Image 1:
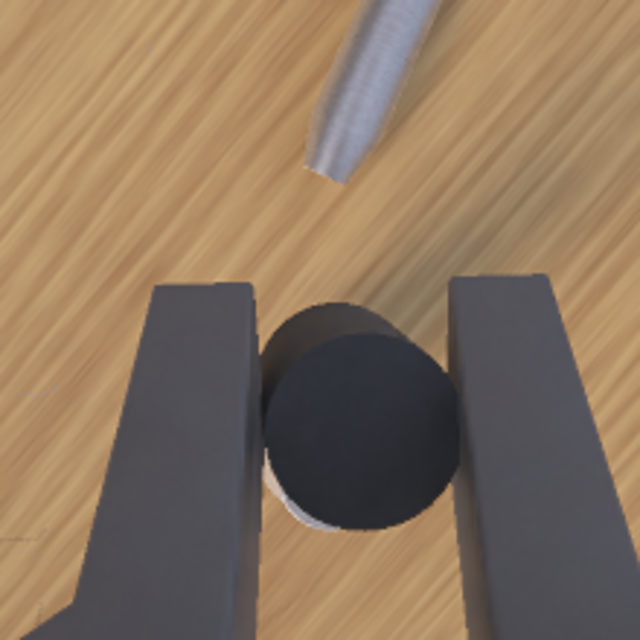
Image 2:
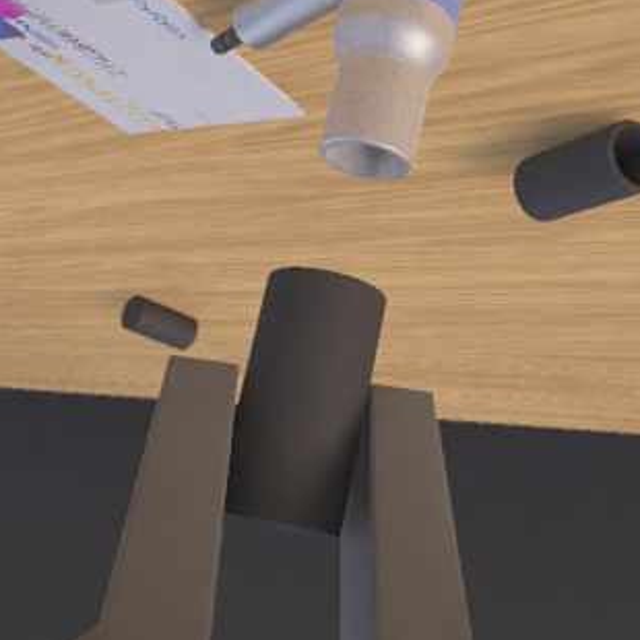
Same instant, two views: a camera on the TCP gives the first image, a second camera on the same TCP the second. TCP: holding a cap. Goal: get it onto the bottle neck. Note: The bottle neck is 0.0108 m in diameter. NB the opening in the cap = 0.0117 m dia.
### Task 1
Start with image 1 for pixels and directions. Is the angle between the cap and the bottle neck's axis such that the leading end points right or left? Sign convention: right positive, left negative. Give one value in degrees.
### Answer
0
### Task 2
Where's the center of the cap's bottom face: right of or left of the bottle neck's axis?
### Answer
Left
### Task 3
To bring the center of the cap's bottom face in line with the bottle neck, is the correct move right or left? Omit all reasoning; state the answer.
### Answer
Right
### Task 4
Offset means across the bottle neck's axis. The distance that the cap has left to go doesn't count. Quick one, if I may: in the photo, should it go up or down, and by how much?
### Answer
Down, 12 mm
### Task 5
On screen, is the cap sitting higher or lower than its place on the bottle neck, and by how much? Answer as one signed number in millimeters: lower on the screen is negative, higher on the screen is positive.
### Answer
+12 mm
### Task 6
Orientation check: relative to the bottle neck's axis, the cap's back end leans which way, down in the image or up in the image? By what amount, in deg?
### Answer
0 degrees
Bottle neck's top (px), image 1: (331, 478)
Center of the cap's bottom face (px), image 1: (335, 381)
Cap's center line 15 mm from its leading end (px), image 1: (349, 406)
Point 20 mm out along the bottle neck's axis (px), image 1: (351, 525)
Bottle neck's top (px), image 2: (365, 161)
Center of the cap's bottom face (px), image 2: (327, 287)
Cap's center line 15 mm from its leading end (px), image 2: (301, 409)
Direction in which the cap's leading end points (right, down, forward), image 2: [0.18, -0.93, 0.32]
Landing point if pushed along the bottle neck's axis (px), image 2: (348, 195)
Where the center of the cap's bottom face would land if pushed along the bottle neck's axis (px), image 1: (325, 364)
